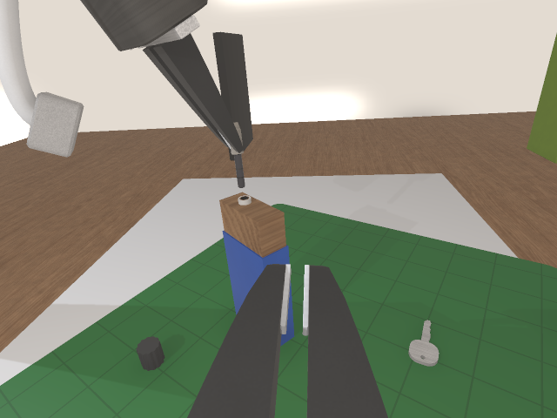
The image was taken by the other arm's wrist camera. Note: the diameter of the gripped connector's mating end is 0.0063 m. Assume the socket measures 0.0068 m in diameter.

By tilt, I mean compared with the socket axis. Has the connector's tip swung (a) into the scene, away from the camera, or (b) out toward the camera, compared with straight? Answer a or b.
b
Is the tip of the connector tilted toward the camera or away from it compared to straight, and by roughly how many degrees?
Toward the camera, 7°
